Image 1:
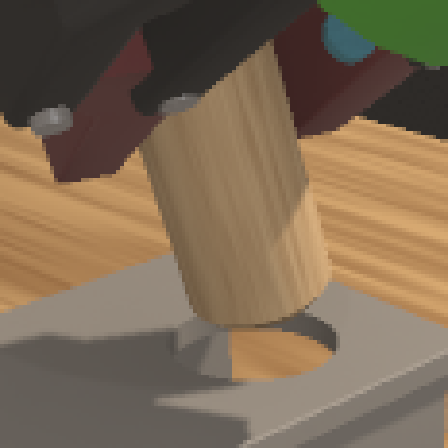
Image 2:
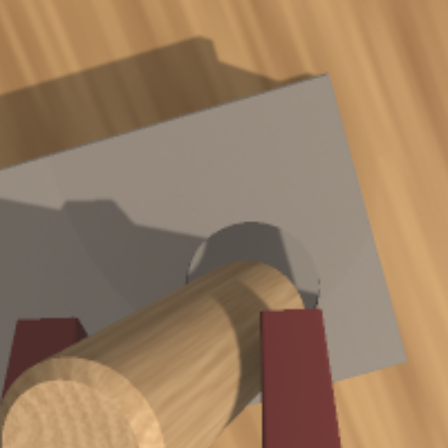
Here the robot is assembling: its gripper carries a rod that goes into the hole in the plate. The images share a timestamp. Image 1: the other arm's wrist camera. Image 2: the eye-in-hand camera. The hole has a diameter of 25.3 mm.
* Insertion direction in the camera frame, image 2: [0.00, -0.18, 0.98]

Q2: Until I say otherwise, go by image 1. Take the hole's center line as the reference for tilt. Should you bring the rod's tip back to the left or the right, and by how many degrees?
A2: The left, 13°
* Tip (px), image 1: (264, 296)
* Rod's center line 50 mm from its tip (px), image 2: (134, 405)
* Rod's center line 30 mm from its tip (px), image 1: (208, 107)
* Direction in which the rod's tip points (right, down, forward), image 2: [0.26, -0.18, 0.95]

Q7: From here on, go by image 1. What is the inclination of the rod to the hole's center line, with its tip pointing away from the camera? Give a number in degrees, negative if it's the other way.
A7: 7

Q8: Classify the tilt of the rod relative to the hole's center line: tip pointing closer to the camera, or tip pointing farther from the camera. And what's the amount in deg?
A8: Farther, 7 deg
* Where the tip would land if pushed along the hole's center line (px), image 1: (264, 349)
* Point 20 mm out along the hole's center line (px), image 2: (247, 312)
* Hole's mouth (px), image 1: (253, 341)
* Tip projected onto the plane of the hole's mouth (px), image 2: (253, 305)

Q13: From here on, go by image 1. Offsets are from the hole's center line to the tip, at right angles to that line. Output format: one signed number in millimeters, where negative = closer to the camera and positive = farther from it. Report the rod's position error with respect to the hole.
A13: -2.8

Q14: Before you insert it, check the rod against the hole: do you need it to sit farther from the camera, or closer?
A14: Farther
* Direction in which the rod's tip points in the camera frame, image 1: [0.22, 0.75, 0.62]
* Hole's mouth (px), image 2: (252, 288)
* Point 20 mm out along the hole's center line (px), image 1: (250, 213)
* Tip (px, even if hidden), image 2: (252, 315)
